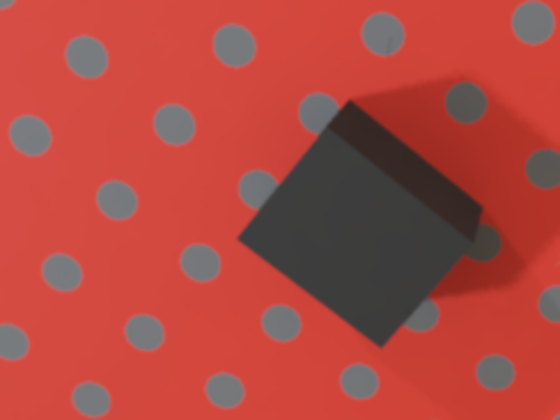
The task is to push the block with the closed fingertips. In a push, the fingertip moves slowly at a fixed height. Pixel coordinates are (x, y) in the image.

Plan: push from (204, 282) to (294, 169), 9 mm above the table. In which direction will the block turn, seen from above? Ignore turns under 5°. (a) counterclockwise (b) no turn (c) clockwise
c
